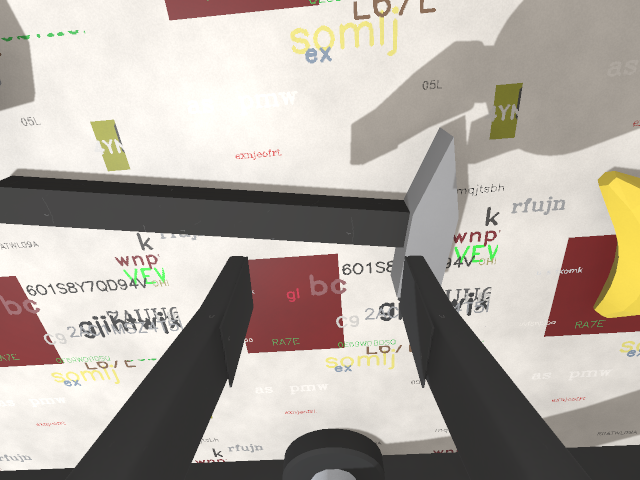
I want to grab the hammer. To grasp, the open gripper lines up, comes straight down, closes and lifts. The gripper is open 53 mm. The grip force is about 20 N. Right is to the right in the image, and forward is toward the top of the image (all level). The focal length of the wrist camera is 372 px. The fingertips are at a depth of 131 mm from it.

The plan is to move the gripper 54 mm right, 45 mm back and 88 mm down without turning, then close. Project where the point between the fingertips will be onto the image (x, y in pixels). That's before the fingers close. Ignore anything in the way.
(413, 263)

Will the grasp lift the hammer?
Yes
